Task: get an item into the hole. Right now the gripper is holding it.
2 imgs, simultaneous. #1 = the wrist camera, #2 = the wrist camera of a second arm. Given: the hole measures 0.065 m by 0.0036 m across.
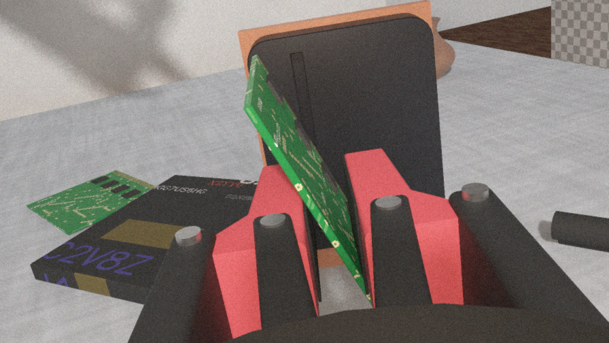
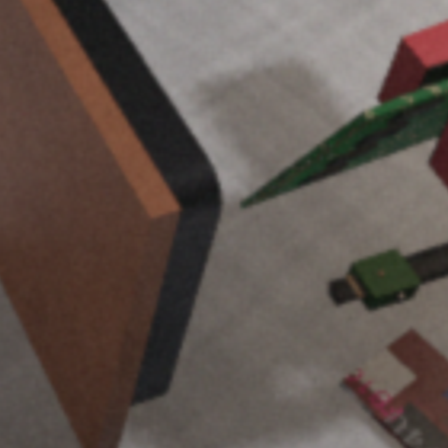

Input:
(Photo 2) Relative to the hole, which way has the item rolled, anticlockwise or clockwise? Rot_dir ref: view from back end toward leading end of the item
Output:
anticlockwise
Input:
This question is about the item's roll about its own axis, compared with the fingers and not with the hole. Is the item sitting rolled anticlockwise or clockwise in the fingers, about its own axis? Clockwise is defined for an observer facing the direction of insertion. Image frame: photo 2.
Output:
anticlockwise
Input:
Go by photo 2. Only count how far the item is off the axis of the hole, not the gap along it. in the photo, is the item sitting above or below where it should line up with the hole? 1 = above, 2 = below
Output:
1
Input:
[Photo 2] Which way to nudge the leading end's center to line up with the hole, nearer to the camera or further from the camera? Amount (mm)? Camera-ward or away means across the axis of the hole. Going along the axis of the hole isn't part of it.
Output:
8 mm further
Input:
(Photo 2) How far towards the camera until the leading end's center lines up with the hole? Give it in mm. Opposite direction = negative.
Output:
-8
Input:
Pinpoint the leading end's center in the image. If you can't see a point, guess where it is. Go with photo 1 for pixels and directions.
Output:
(312, 148)
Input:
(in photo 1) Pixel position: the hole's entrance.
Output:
(311, 146)
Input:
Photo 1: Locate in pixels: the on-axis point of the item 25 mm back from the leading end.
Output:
(319, 180)
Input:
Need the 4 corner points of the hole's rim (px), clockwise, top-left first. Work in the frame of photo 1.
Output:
(290, 54), (301, 52), (329, 228), (319, 230)
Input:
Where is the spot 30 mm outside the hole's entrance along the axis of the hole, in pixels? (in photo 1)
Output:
(315, 180)
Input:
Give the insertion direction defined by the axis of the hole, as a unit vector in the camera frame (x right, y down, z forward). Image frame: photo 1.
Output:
[-0.03, -0.36, 0.93]
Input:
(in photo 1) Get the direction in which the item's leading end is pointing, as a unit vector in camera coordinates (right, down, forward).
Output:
[-0.06, -0.34, 0.94]
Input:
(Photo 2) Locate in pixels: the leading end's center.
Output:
(295, 165)
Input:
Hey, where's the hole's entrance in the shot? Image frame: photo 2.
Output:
(155, 240)
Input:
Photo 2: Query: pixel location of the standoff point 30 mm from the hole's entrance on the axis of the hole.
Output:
(287, 198)
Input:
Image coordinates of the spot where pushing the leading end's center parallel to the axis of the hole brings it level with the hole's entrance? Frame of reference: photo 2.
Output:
(160, 207)
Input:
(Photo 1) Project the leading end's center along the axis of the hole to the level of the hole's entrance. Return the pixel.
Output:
(309, 119)
